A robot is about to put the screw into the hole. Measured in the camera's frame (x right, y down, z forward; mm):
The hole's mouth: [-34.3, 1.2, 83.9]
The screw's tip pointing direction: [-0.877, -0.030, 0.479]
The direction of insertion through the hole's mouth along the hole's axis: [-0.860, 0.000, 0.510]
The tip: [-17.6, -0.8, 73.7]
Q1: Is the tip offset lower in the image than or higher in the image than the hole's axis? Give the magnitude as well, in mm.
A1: 2.0 mm higher
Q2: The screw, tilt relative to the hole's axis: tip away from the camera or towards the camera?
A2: towards
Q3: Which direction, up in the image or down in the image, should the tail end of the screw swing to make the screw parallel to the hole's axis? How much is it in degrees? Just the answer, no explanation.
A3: 2° up
